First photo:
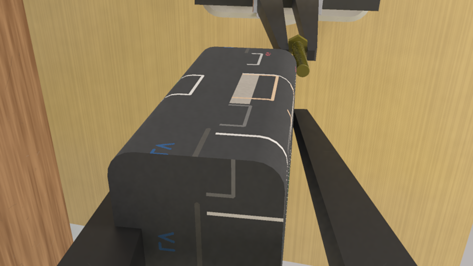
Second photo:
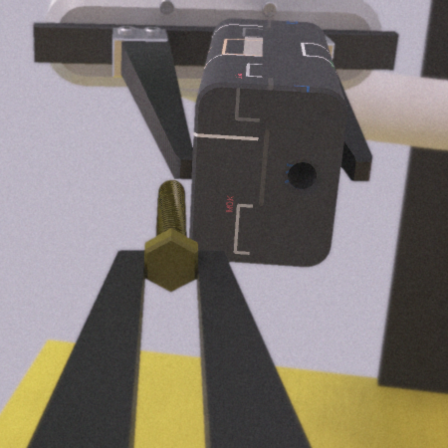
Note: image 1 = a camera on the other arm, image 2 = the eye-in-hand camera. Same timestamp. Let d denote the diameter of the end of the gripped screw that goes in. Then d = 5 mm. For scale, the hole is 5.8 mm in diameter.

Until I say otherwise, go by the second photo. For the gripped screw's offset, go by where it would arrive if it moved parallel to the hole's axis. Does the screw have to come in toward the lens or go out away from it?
out

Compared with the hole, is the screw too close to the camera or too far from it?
Too close

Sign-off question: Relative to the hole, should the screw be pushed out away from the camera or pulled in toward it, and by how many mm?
Out away from the camera, 4 mm

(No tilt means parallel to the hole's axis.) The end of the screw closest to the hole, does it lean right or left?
It leans left.

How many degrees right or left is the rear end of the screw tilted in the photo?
5° right.

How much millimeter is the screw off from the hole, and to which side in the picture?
25 mm to the left

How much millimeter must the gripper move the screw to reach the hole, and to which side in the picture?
25 mm to the right

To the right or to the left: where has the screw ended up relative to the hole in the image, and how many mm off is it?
To the left, 25 mm

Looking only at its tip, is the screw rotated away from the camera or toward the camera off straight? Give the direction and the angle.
Away from the camera, 2°

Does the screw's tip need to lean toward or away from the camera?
It needs to lean toward the camera.

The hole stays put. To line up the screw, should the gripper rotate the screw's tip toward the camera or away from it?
Rotate the tip 2° toward the camera.
